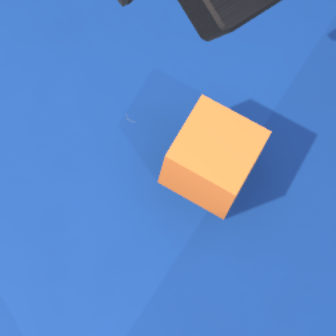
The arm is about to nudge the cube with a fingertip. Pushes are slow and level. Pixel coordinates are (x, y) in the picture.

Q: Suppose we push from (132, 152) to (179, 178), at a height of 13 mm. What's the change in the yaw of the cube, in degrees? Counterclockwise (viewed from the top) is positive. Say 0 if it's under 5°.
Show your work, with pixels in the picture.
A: In the picture, it goes mostly right.
The center of mass is at (213, 157). Projected to the push's height, it's at (210, 163).
The push's line passes below the center of mass.
Pushing right, below the center of mass, turns it counterclockwise.
Answer: 19
